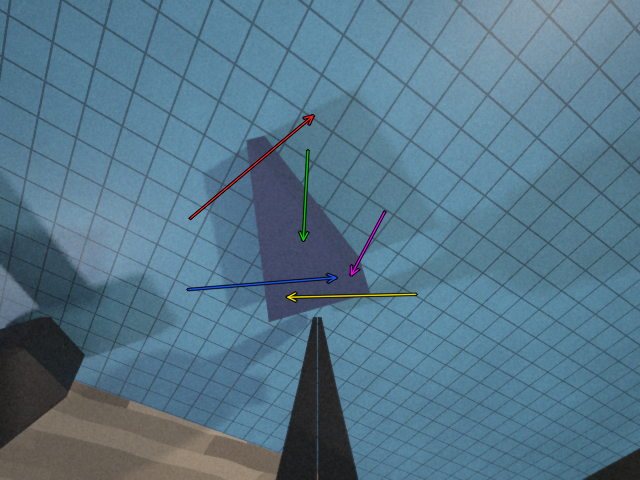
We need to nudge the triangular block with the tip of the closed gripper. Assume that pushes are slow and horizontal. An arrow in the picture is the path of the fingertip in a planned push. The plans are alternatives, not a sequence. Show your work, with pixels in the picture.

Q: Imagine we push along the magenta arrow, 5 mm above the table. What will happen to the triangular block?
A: Center of mass: (300, 244)
Path: (384, 211) to (351, 274)
Looking along the push, its line passes 33 mm left of the center of mass.
Pushing on the left turns it clockwise.
Answer: It slides, and turns clockwise by about 20° (seen from above).

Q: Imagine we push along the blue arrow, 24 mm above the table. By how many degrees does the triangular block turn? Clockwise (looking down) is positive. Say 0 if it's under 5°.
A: Center of mass: (300, 244)
Path: (187, 289) to (335, 277)
Looking along the push, its line passes 15 mm right of the center of mass.
Pushing on the right turns it counterclockwise.
Answer: -49

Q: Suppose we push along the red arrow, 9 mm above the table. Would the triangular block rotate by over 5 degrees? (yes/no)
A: Center of mass: (300, 244)
Path: (190, 218) to (312, 116)
Looking along the push, its line passes 39 mm left of the center of mass.
Pushing on the left turns it clockwise.
Answer: yes
